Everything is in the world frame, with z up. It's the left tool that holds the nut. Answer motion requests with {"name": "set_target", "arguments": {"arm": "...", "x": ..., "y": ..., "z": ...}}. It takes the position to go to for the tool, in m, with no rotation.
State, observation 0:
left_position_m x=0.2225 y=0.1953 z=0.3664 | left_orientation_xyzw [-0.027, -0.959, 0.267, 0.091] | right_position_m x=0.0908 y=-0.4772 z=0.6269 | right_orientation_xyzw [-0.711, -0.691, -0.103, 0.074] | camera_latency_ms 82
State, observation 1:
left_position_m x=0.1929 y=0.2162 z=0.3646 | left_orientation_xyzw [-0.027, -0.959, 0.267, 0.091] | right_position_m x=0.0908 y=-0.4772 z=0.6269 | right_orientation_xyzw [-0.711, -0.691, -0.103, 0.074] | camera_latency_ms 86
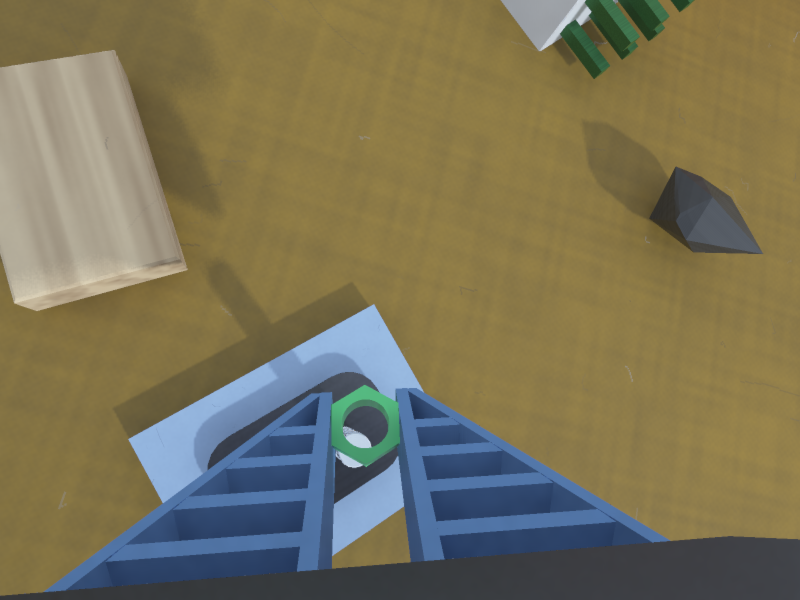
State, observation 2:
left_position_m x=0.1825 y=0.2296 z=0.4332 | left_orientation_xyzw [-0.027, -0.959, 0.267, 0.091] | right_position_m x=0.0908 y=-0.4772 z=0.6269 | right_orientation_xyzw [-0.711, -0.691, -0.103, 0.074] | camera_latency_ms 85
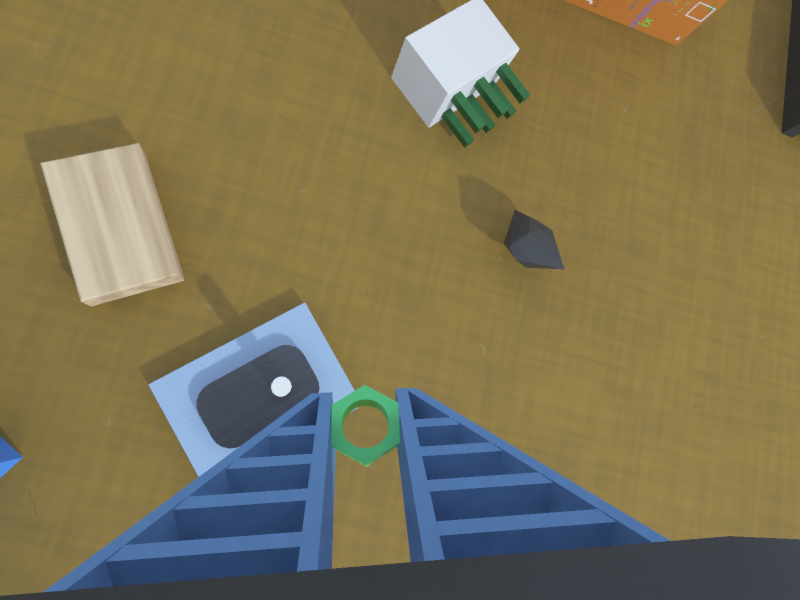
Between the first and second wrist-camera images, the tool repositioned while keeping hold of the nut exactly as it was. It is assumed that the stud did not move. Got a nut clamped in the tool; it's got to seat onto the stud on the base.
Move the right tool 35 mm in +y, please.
{"name": "set_target", "arguments": {"arm": "right", "x": 0.0908, "y": -0.4422, "z": 0.6269}}

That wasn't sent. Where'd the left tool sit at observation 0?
x=0.2225 y=0.1953 z=0.3664

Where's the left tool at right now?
x=0.1825 y=0.2296 z=0.4332
